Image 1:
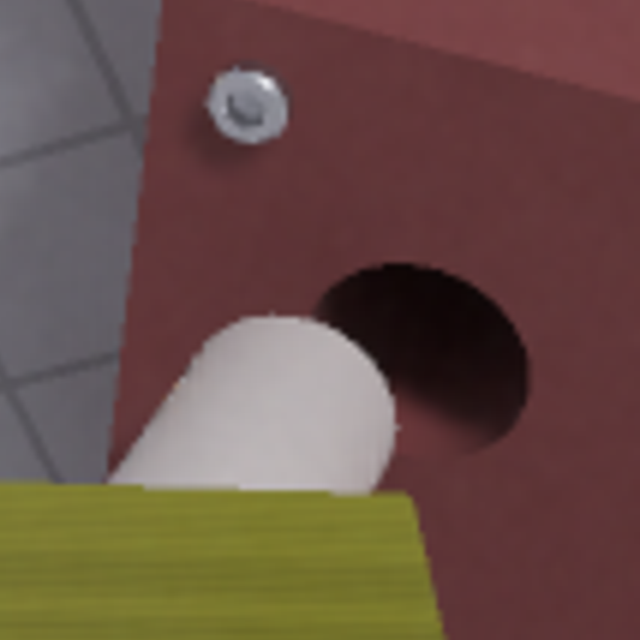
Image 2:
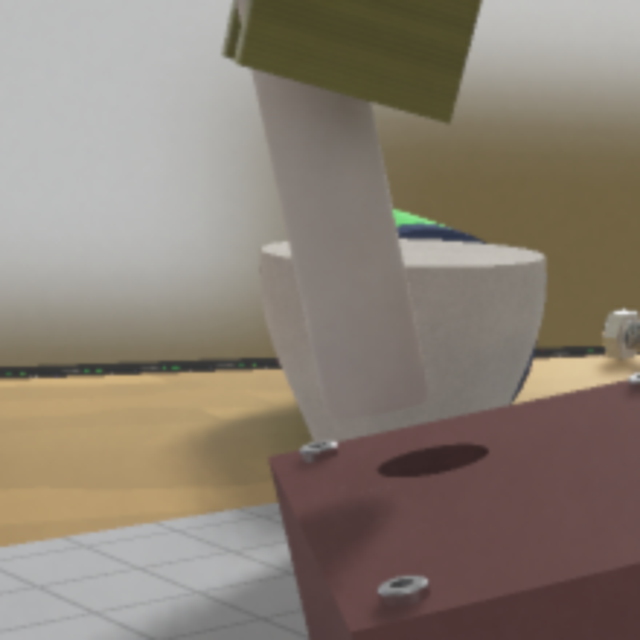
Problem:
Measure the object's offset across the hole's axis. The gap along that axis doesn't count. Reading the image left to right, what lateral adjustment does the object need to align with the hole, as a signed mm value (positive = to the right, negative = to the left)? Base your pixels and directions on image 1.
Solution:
+5 mm

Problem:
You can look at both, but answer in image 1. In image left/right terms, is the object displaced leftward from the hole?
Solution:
Yes

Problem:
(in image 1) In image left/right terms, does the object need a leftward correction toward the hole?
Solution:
No

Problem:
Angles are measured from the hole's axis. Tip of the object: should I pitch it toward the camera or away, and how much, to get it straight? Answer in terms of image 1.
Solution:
Toward, 6°

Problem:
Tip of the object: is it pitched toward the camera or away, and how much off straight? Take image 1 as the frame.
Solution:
Away, 6°
